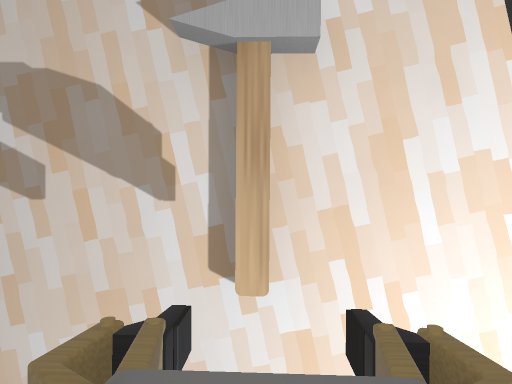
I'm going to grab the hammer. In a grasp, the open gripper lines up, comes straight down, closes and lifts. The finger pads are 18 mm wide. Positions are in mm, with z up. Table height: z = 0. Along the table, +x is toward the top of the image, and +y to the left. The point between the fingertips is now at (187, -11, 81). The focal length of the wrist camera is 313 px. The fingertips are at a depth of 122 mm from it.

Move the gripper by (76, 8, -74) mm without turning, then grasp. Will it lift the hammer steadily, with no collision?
Yes.

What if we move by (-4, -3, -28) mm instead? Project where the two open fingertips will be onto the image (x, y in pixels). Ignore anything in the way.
(211, 311) and (337, 314)

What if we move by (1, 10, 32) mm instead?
(131, 371) and (337, 377)

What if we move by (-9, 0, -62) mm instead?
(217, 296) and (319, 298)

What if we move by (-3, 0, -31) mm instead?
(207, 306) and (329, 308)

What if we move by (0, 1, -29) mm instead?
(203, 301) and (327, 304)

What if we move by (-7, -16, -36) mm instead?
(240, 310) and (360, 313)

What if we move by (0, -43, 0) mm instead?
(300, 329) and (458, 333)

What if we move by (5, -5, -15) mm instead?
(210, 301) and (348, 305)
